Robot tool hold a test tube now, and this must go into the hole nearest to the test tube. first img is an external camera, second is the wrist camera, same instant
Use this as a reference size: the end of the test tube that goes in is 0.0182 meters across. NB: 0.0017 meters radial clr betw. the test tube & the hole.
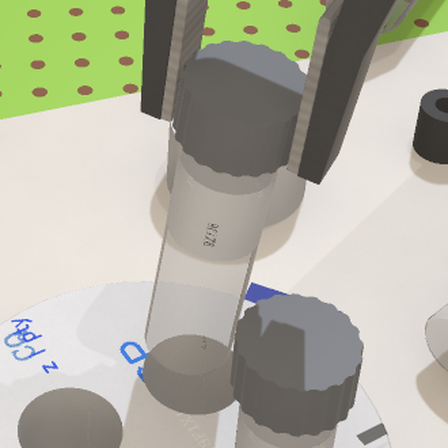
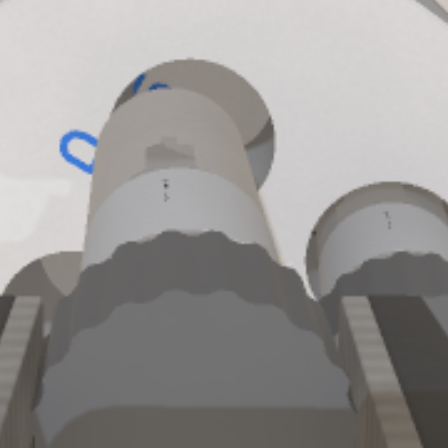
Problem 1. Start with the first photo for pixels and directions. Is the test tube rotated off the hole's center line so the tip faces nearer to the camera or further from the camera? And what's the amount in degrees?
Further, 2.2 deg
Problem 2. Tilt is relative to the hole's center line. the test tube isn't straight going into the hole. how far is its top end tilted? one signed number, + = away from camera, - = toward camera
-2.2°
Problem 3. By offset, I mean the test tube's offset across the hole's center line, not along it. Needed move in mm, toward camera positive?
0.8 mm
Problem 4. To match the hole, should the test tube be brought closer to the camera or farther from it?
Closer
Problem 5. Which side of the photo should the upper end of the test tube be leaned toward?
The left.
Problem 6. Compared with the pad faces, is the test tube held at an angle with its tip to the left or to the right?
Left
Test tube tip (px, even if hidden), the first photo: [187, 342]
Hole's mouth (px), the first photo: [193, 373]
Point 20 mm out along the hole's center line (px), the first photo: [198, 308]
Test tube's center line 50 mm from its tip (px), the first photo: [225, 173]
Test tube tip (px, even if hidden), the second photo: [169, 159]
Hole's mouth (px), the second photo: [190, 142]
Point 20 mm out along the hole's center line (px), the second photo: [178, 187]
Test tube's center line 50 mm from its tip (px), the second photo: [183, 316]
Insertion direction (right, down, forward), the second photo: [0.06, -0.32, 0.94]
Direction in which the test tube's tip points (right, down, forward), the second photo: [-0.04, -0.32, 0.95]
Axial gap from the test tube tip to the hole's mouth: 0.0085 m
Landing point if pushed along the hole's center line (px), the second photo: [175, 141]
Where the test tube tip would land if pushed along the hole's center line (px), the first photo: [185, 369]
